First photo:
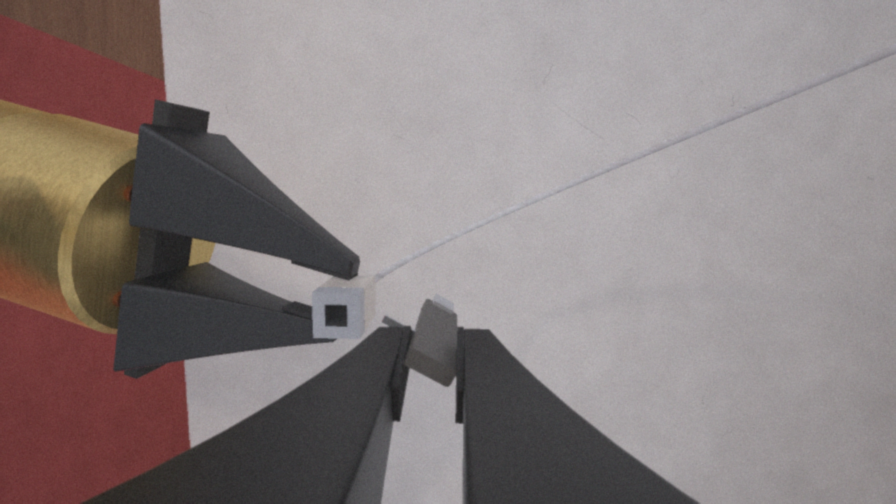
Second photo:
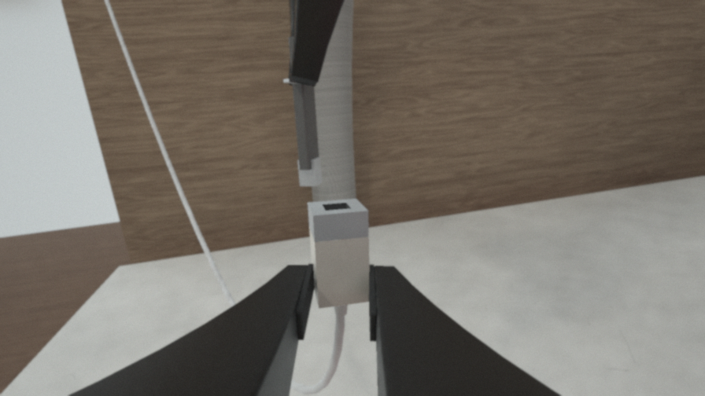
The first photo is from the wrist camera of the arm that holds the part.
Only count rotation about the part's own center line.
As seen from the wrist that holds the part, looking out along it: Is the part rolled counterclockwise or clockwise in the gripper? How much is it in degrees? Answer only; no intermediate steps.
28° clockwise

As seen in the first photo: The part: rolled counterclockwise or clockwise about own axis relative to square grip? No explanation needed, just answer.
Clockwise

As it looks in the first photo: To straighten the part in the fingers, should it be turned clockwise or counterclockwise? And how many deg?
28° counterclockwise

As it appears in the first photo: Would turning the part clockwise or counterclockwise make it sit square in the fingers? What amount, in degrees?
28° counterclockwise
